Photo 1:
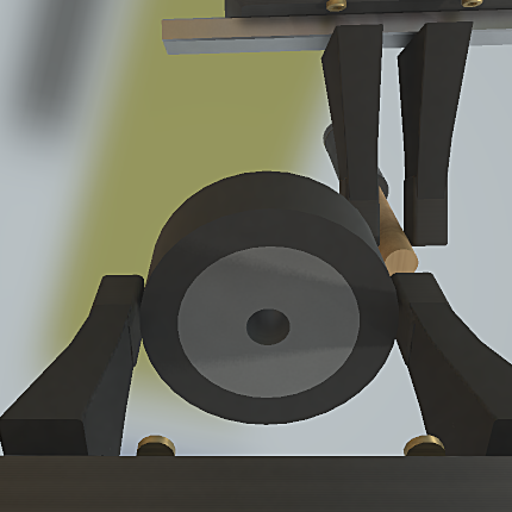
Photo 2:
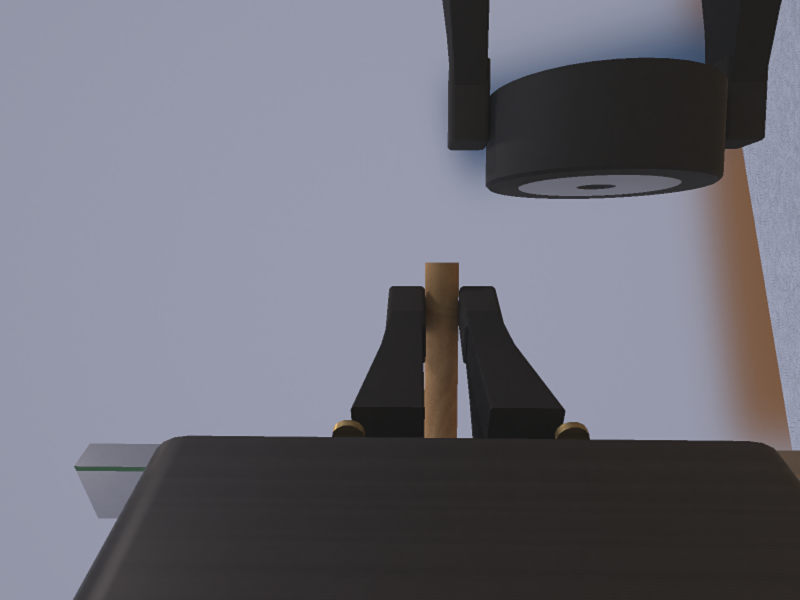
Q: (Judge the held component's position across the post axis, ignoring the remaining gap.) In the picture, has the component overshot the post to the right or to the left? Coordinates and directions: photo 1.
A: It has overshot to the left.
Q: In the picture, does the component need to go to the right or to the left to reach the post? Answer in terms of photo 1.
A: It needs to go to the right.
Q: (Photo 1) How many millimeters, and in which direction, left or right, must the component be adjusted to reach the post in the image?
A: 33 mm, right
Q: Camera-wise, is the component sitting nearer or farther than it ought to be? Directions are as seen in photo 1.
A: nearer
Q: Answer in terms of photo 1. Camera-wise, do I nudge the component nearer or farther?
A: farther
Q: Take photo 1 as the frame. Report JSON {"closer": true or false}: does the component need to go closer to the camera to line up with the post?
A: {"closer": false}
